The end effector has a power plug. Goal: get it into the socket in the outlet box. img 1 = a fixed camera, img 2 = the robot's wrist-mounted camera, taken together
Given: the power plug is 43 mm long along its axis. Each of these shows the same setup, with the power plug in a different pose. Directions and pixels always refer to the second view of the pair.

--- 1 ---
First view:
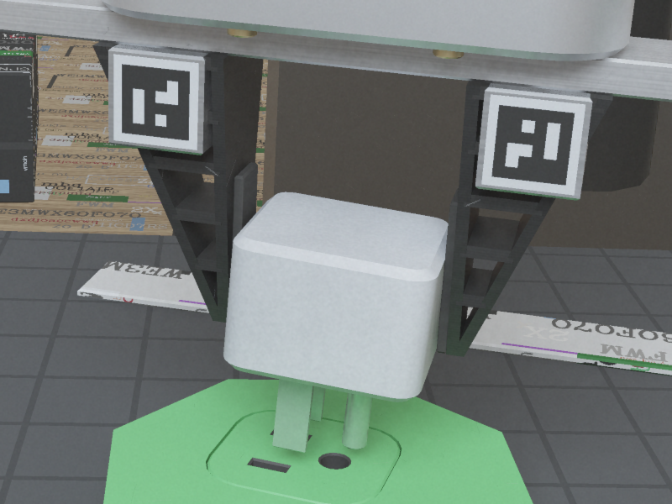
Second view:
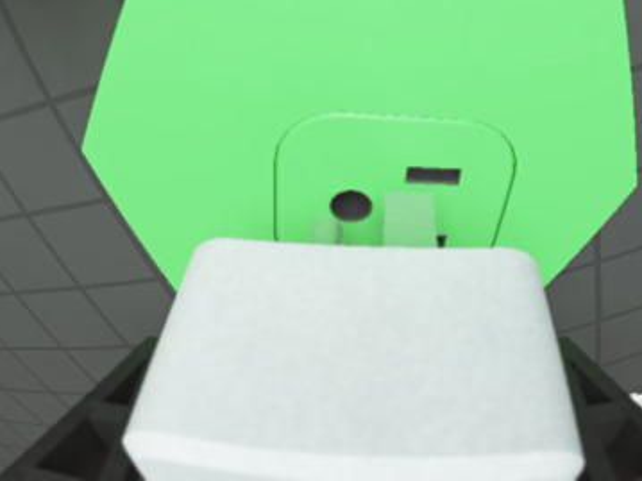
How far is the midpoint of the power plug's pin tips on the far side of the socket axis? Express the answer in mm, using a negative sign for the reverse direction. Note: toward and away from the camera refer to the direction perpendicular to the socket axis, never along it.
0.2
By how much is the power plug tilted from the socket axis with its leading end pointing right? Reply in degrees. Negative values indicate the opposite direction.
3
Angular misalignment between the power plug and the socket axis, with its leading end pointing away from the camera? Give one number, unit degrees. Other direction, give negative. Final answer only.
0
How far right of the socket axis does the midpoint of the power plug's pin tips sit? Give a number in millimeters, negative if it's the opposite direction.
-3.3

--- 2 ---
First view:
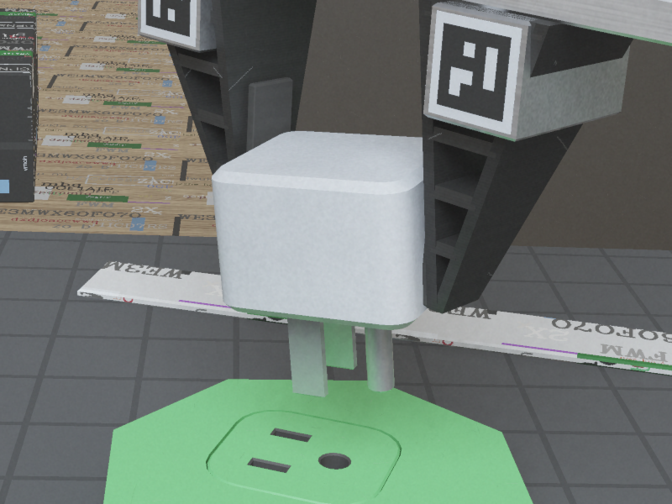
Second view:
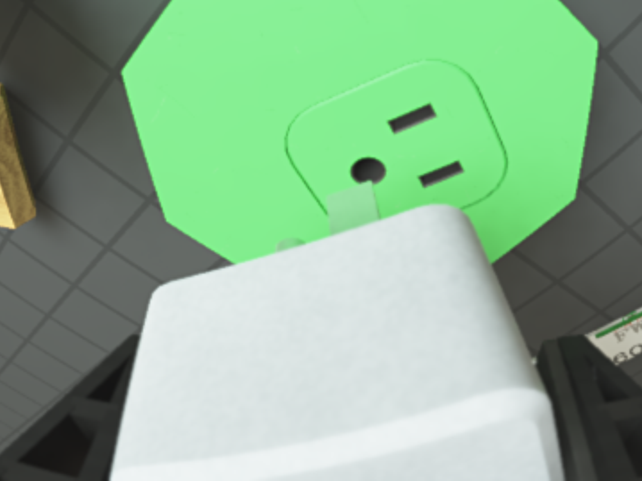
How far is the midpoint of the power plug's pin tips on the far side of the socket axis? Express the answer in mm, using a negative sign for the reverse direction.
-0.8
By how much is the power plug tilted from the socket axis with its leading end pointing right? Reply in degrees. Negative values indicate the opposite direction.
-6
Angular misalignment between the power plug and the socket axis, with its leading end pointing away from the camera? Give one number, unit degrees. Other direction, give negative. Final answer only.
3
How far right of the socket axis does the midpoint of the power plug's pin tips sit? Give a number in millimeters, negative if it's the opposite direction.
-10.9

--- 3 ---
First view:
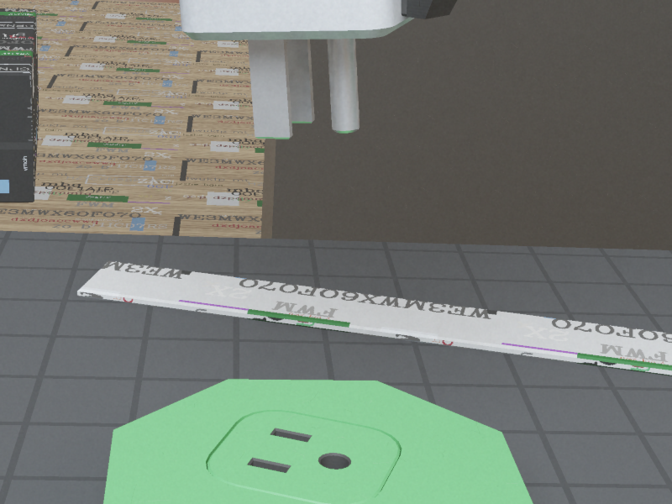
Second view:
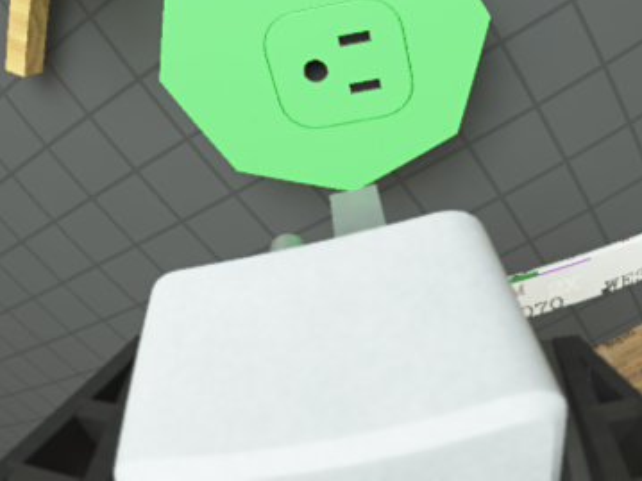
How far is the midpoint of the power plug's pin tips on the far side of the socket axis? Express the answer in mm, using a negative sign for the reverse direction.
-1.6
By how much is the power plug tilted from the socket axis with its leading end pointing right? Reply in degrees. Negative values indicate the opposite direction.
-7
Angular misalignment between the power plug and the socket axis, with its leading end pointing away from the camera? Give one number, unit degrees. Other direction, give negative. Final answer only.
1
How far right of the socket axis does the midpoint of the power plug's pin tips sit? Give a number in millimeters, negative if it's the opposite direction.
1.0

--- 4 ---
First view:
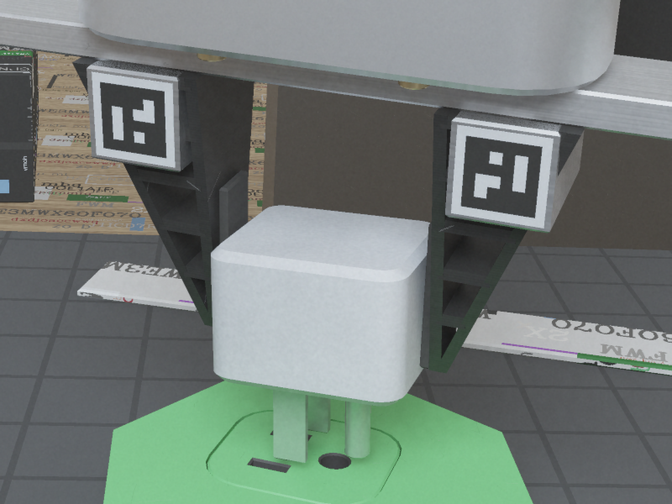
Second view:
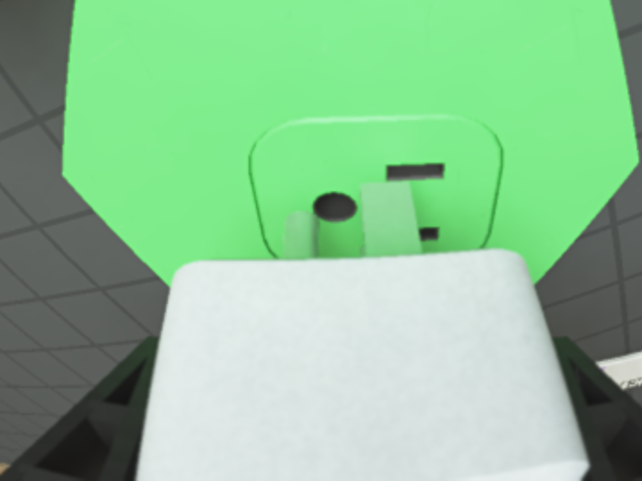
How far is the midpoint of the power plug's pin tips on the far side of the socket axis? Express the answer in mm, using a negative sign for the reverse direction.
0.1
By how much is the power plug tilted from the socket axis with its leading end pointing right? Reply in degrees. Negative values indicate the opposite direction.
-3
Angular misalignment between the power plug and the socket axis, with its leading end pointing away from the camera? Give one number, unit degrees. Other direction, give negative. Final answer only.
0
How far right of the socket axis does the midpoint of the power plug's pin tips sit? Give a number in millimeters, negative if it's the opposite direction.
-4.4

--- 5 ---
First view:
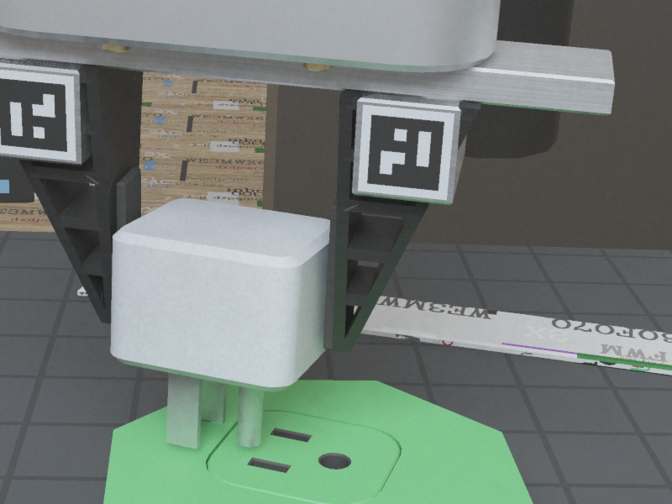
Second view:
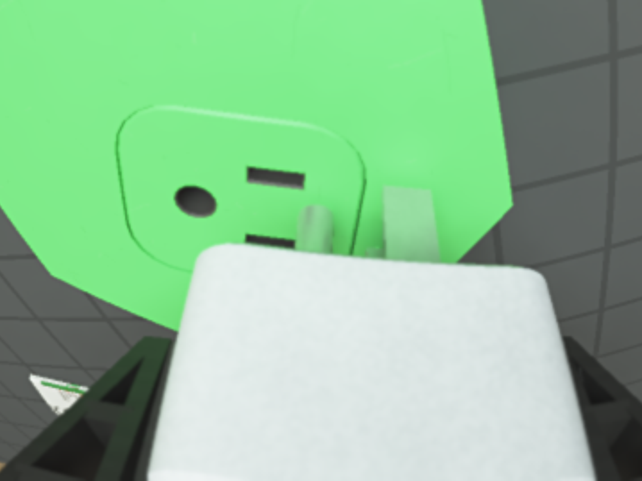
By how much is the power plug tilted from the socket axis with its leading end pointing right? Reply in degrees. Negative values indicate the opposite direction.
-1
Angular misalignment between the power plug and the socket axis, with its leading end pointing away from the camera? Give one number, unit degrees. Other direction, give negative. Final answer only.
-4
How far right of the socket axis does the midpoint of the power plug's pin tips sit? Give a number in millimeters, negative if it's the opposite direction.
16.9

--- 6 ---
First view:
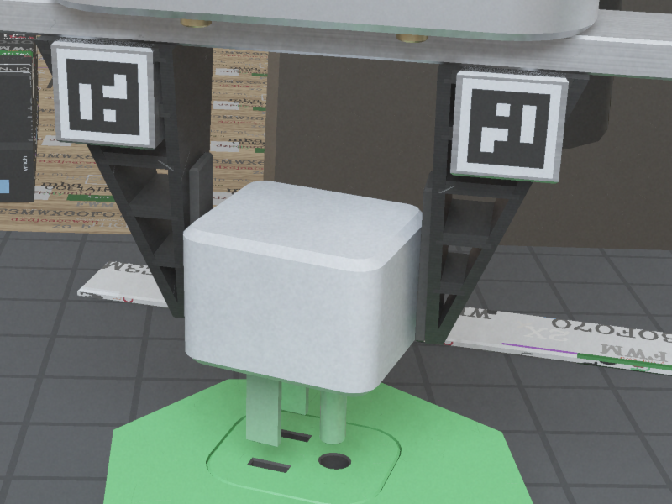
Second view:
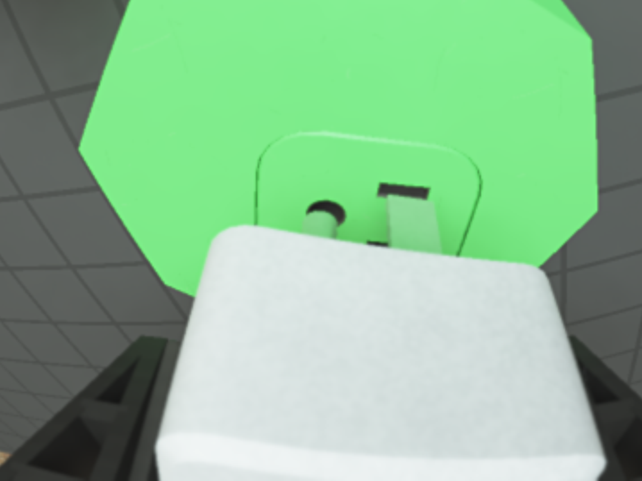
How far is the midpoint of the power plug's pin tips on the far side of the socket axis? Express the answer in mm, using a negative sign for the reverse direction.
-5.5
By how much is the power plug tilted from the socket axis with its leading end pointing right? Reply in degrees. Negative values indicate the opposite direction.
-1
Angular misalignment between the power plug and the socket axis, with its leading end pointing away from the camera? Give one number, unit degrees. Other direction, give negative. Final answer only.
2
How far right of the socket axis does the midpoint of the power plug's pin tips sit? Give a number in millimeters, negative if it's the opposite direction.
-0.3
